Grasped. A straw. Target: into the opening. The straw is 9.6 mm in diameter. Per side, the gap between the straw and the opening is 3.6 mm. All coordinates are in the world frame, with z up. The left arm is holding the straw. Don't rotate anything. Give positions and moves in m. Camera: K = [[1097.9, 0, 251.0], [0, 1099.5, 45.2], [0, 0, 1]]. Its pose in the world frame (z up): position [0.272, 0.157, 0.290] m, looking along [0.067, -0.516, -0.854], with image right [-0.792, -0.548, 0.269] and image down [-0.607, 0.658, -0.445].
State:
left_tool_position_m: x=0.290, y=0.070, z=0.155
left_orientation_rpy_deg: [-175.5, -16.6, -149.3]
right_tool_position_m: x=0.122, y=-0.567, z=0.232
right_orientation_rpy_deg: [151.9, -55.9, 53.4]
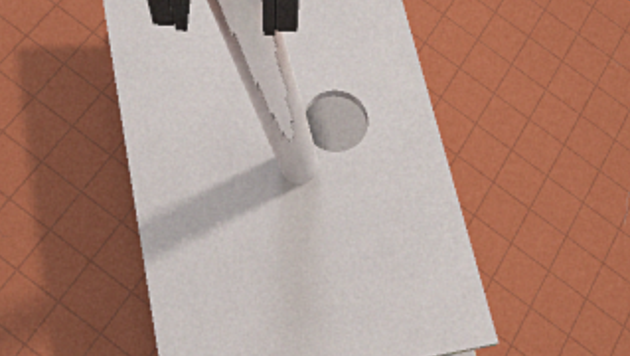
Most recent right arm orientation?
[151.9, -55.9, 53.4]
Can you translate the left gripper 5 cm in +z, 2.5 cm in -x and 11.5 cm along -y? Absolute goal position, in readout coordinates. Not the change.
x=0.265, y=-0.045, z=0.205
